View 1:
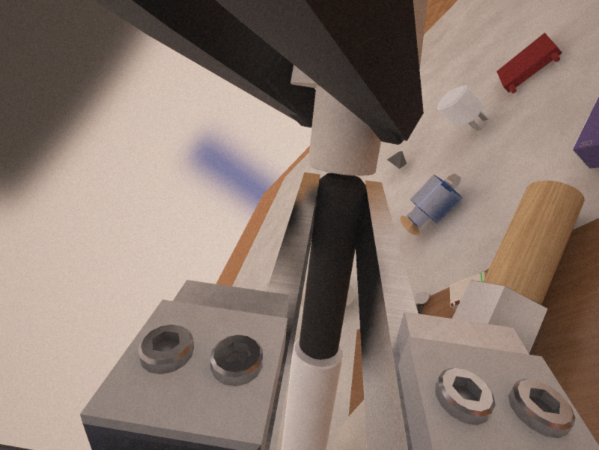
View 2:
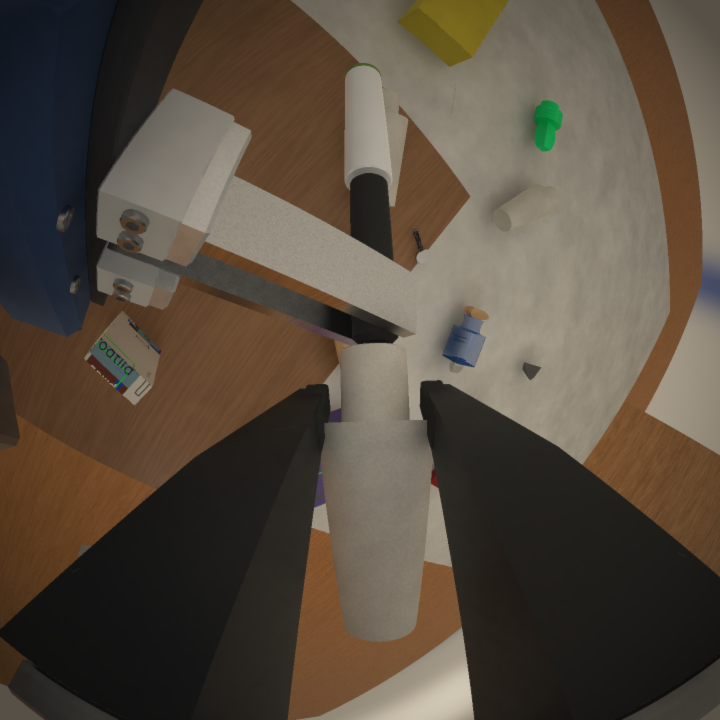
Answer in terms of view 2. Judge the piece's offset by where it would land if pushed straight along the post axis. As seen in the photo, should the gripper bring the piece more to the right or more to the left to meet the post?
It should bring it more to the right.
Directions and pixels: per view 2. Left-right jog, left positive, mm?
-1 mm
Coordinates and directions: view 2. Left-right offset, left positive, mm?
1 mm
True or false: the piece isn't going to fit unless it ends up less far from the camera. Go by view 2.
False
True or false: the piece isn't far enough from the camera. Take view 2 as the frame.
True
